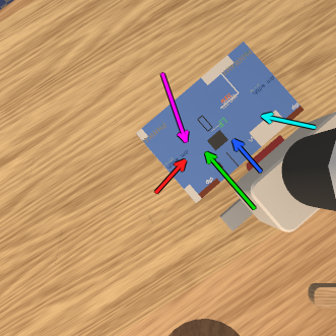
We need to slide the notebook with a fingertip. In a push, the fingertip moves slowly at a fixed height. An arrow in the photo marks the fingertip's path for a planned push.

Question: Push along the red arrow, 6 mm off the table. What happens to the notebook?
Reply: It slides along with almost no turn.
